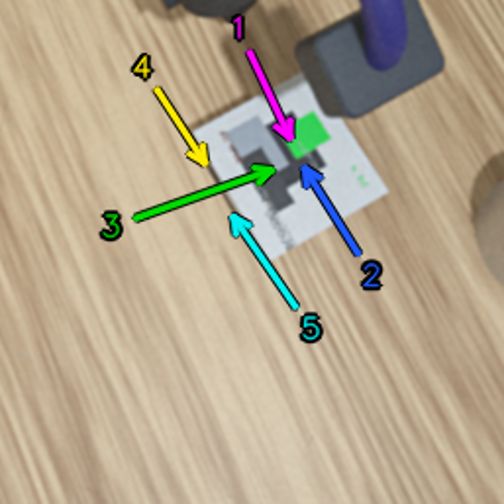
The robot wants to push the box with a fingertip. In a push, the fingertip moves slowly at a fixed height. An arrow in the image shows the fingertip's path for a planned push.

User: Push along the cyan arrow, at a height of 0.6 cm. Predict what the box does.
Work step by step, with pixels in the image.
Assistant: The push goes from (295, 306) to (233, 217).
In the image, it goes mostly up.
The center of mass is at (285, 166).
The push's line passes left of the center of mass.
Pushing up, left of the center of mass, turns it clockwise.
Answer: It slides, and turns clockwise by about 25° (seen from above).
